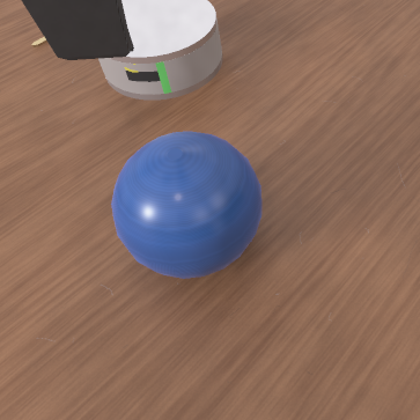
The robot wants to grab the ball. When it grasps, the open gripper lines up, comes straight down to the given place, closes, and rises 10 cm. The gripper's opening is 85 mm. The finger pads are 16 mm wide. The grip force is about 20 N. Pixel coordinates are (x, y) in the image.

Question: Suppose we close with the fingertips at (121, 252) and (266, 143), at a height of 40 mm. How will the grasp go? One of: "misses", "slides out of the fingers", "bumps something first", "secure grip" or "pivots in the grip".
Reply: secure grip
